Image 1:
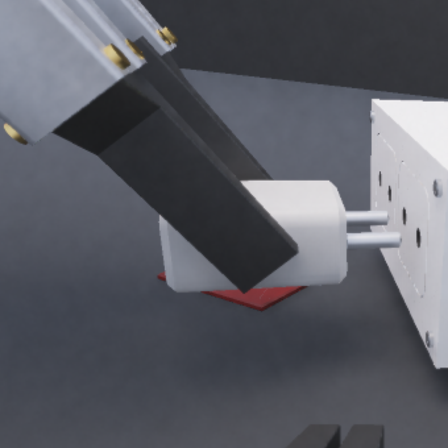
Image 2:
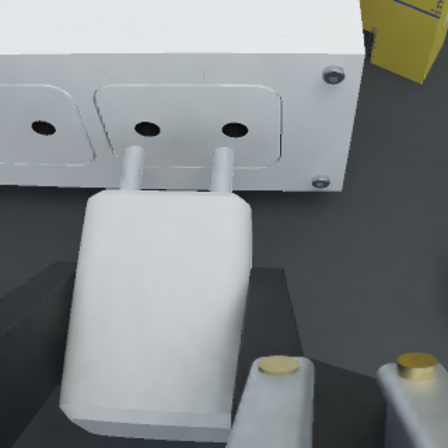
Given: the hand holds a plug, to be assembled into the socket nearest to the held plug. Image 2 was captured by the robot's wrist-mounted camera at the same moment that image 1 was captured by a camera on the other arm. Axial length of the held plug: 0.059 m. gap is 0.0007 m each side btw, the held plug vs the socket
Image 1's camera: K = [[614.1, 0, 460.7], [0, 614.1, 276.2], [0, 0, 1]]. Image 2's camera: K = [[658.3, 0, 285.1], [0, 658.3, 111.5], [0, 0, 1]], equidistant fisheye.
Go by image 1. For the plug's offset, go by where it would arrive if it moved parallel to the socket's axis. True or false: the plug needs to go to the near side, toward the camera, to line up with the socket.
True
